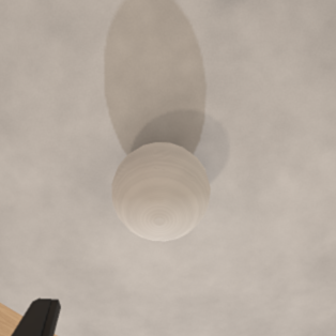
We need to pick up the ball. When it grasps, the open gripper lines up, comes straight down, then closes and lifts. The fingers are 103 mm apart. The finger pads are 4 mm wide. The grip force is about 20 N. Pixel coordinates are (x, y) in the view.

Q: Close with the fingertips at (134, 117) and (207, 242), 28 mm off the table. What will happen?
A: It's held firmly, and lifts cleanly.
